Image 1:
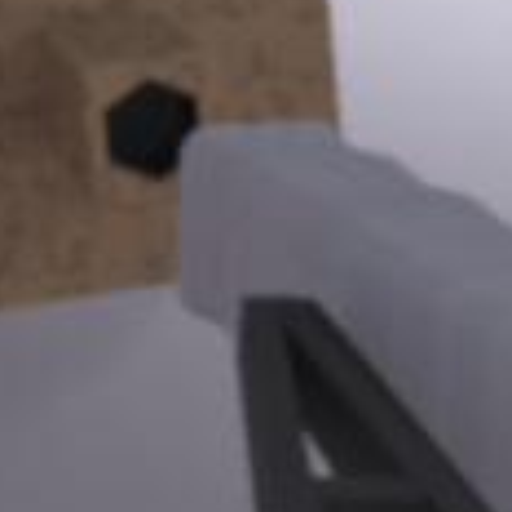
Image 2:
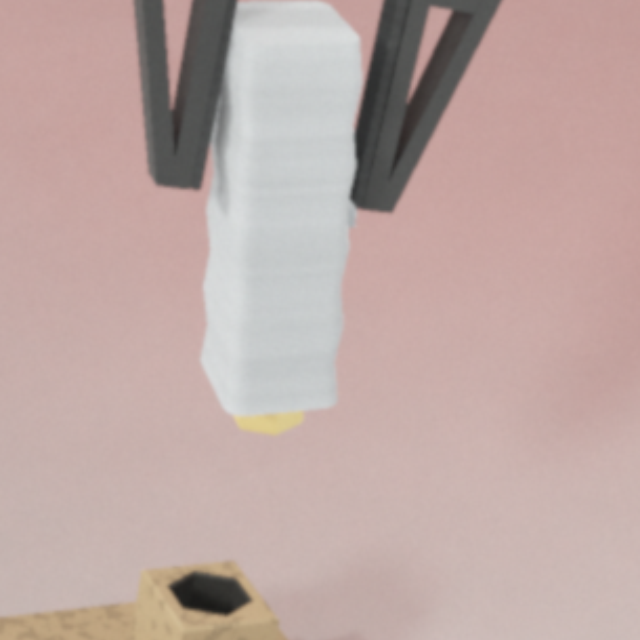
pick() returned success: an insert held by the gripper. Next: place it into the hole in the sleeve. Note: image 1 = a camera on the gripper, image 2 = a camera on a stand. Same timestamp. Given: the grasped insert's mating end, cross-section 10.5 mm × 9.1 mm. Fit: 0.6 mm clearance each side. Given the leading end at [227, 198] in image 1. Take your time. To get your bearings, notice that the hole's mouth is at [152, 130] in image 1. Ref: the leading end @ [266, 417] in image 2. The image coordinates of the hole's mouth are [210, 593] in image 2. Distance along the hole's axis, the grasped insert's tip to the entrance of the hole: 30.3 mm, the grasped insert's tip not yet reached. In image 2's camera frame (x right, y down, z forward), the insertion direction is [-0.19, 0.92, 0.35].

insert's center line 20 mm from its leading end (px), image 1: [338, 269]
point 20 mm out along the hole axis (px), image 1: [215, 193]
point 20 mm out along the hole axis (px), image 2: [230, 471]
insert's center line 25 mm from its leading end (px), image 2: [275, 254]
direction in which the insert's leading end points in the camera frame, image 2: [-0.10, 0.89, 0.44]
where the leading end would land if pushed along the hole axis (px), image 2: [233, 604]
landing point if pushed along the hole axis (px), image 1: [130, 103]

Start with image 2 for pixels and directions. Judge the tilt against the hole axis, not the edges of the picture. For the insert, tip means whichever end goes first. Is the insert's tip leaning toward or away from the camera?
It's leaning away from the camera.

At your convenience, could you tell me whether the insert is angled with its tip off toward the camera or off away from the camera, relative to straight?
Away

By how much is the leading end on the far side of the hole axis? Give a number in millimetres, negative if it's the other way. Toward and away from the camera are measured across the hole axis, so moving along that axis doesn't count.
-2.2

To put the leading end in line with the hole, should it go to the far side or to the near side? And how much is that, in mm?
2.2 mm to the far side

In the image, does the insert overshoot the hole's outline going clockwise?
Yes.

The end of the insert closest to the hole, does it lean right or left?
It leans right.

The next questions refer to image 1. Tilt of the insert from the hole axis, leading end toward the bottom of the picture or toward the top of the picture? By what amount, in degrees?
3.0° down

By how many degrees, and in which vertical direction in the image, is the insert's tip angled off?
3.0° down
